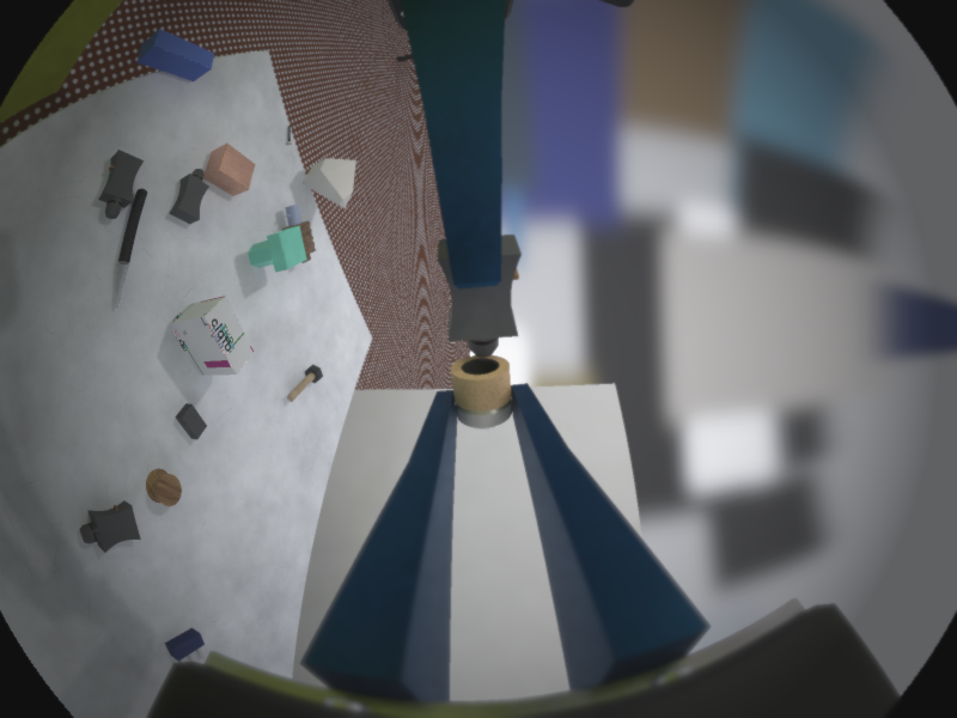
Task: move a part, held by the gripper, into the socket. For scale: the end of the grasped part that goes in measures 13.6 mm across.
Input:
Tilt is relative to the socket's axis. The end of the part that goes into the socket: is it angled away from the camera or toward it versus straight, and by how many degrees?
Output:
Away from the camera, 21°
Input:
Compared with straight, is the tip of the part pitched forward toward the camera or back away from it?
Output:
The tip is pitched back away from the camera.
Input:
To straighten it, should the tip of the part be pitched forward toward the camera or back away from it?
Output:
The tip should be pitched forward toward the camera.
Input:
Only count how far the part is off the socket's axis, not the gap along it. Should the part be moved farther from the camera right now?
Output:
No
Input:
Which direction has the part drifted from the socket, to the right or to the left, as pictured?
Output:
It has drifted to the right.
